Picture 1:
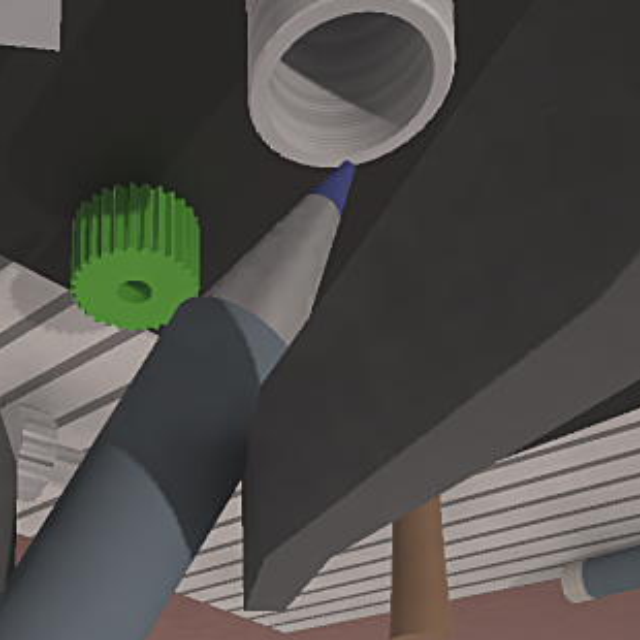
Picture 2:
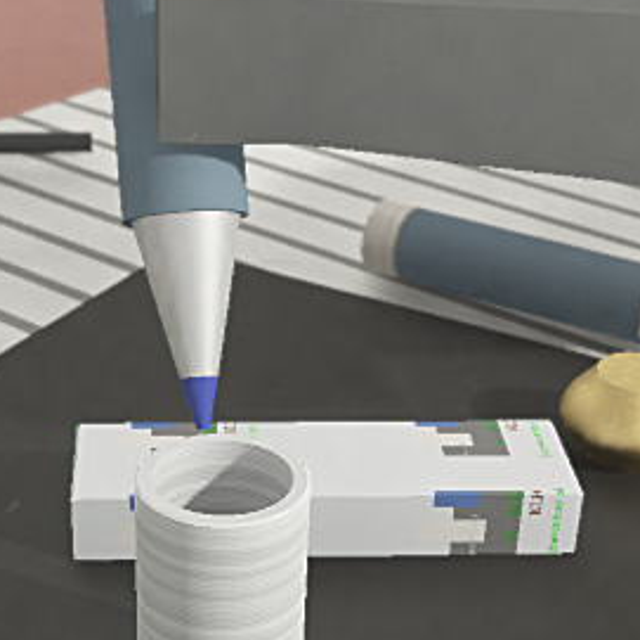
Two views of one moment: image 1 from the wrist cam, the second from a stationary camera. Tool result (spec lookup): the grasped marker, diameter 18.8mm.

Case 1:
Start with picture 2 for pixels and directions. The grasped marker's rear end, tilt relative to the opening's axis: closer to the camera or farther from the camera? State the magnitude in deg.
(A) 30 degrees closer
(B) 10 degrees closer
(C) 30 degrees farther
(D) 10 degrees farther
C

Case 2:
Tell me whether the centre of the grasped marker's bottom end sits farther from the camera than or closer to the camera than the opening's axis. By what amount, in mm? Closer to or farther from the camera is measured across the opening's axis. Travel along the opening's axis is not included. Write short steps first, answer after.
Picture 2: leading end at (203,429), opening at (222,476)
Picture 1: leading end at (348,166), opening at (348,90)
Let g be the gap along the axis, d the offset away from picture 2's camera, and s the offset to the right in picture 2
s ≈ -3.0 mm
In picture 2 it looks 6.9 mm out along the axis: 0.85 g + 0.52 d = 6.9
In picture 1 it looks -0.3 mm across the axis (right is positive): -0.92 d + 0.38 s = -0.3
Solving: g = 8.7 mm, d = -0.9 mm
So: 0.9 mm closer

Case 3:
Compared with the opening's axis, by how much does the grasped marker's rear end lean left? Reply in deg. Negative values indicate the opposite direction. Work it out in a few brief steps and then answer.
Leading end at (203,429)
30 mm back along its center line: (186,225)
If it were straight, that would be at (204,239)
The difference has a component of 19.4 px left
At about 7.03 px/mm, that's 19.4 / 7.03 = 2.8 mm
Its rear end leans asin(2.8 / 30) = 5° that way, so its leading end points right
So: 5
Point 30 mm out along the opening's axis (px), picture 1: (354,296)
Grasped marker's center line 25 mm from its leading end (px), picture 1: (257,315)
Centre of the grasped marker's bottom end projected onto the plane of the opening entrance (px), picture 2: (202,479)
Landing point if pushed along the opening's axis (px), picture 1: (346,110)
